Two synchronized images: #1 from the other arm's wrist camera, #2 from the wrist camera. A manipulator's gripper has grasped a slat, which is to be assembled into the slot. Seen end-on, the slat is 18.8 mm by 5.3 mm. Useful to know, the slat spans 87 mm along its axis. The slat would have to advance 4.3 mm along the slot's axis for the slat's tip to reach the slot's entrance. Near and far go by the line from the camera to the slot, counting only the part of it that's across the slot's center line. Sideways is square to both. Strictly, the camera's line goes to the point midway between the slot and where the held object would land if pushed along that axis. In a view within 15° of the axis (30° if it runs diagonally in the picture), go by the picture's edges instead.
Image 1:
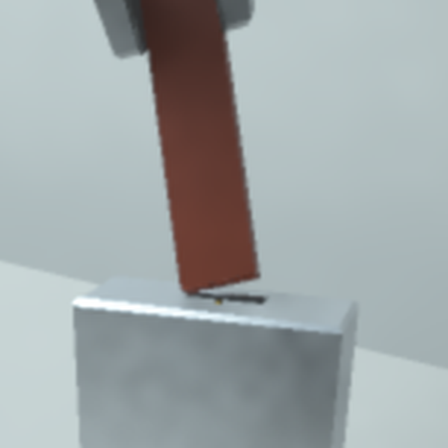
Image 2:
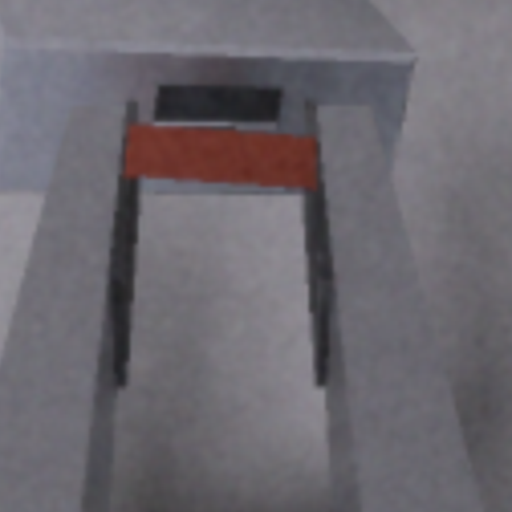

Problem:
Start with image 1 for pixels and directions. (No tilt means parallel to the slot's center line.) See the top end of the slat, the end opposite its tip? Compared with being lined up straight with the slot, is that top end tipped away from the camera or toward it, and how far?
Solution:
Away from the camera, 30 degrees.
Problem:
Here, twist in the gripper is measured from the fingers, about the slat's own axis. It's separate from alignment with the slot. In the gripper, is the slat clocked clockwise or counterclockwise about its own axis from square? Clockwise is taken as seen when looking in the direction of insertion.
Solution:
Clockwise
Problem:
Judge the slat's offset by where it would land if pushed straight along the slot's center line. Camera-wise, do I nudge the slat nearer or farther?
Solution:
farther
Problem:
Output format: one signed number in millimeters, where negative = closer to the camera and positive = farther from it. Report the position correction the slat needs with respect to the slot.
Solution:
5.7
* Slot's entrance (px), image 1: [225, 296]
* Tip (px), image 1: [220, 284]
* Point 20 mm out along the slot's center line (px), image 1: [228, 212]
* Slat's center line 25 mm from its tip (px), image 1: [206, 182]
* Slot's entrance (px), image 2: [218, 105]
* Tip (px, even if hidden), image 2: [221, 152]
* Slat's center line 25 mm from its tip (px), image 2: [221, 153]
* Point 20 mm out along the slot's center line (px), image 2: [253, 165]
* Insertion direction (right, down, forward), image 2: [-0.25, -0.36, 0.90]
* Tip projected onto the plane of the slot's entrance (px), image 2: [214, 139]
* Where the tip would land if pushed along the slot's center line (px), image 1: [219, 302]
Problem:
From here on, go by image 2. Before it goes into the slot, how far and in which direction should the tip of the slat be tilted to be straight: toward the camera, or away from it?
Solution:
31° toward the camera
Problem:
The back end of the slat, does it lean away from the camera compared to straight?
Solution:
No
